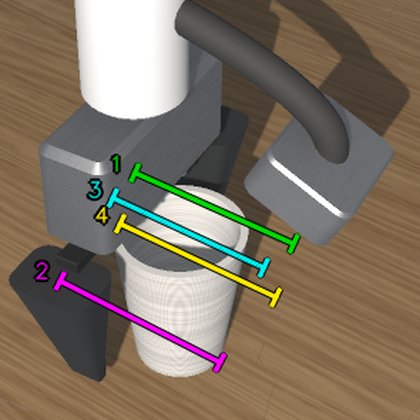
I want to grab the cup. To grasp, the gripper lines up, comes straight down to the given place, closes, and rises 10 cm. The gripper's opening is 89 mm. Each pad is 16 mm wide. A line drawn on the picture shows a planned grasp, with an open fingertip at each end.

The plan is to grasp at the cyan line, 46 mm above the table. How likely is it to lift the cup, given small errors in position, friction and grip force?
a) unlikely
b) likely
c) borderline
a
